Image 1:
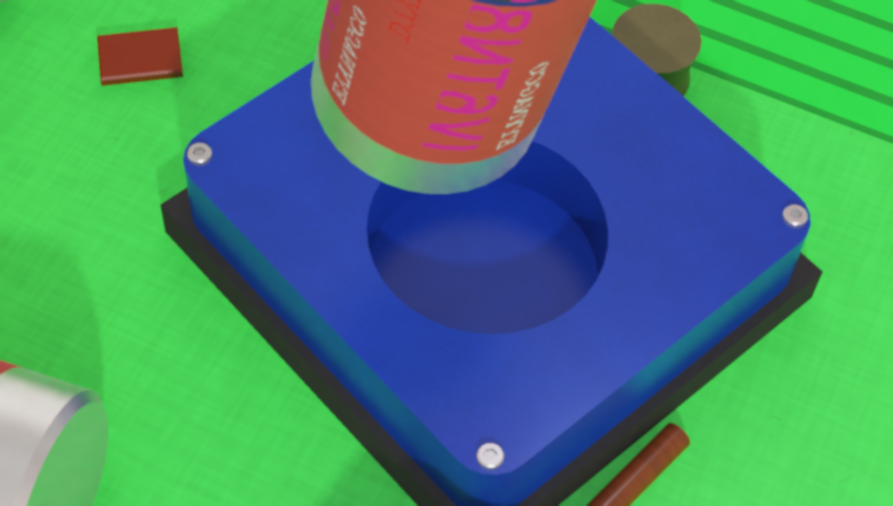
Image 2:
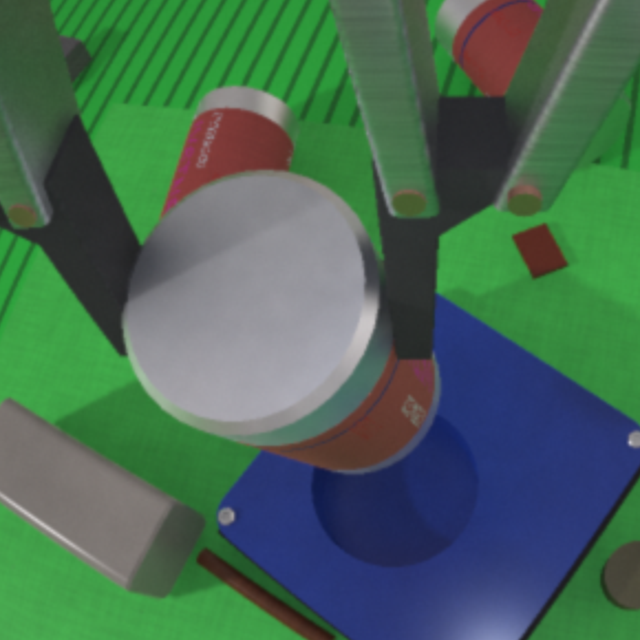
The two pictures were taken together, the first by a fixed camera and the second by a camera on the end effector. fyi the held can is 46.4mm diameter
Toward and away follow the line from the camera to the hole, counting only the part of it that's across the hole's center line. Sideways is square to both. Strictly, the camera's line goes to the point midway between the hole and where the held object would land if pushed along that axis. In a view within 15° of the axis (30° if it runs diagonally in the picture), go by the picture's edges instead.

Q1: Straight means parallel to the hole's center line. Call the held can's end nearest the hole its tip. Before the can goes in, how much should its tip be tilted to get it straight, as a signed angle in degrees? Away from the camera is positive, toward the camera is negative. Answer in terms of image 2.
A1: -8°
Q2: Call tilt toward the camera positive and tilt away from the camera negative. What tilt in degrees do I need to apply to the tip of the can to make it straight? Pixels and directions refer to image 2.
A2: +8°
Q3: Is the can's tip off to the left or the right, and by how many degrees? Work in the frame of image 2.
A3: The right, 7°
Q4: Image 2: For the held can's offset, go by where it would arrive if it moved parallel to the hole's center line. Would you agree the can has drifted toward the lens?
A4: No
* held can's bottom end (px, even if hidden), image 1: [424, 98]
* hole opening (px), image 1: [487, 229]
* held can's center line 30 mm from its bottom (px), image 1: [454, 10]
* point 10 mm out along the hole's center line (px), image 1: [490, 204]
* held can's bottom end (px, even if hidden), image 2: [356, 389]
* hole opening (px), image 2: [393, 483]
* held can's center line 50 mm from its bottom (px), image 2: [306, 347]
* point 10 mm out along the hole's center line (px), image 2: [389, 476]
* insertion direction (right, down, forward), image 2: [0.04, 0.38, 0.92]
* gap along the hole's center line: 4.87 cm
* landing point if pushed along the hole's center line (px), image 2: [381, 439]
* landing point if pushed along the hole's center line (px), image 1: [418, 232]
